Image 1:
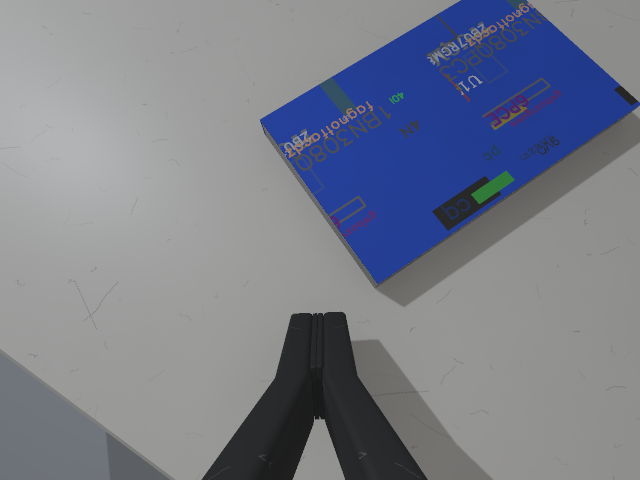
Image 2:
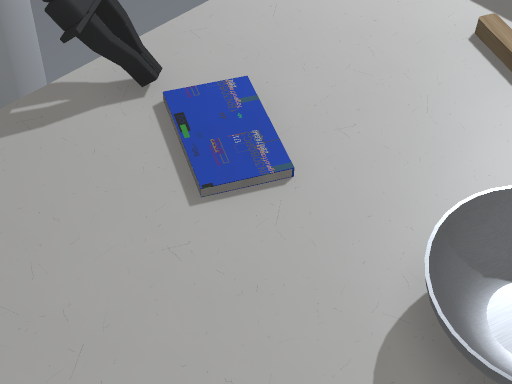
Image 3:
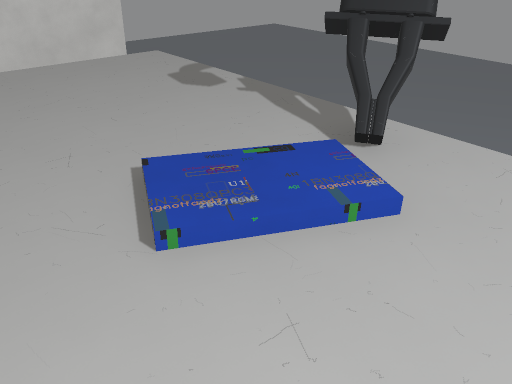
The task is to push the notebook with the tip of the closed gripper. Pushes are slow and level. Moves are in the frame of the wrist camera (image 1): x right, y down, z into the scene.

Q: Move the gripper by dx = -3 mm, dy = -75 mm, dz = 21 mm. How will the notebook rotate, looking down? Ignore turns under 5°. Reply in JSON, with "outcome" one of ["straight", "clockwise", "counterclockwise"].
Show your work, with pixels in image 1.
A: The push goes from (319, 337) to (313, 147).
In image 1, it goes mostly up.
The center of mass is at (442, 120).
The push's line passes left of the center of mass.
Pushing up, left of the center of mass, turns it clockwise.
Answer: {"outcome": "clockwise"}
